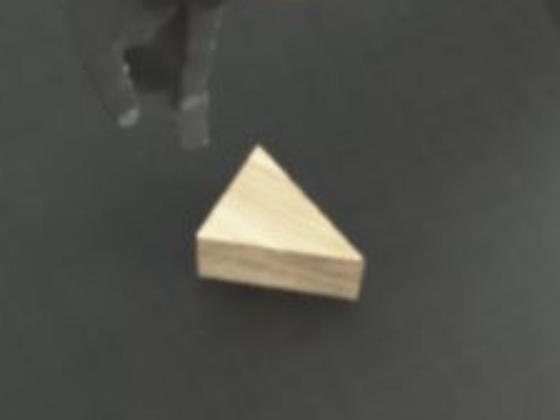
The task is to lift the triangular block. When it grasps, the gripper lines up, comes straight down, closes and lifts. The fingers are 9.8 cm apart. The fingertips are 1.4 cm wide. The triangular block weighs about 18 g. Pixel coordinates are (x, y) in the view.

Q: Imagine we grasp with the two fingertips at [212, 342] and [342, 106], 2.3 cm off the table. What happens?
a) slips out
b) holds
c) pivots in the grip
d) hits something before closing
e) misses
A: b
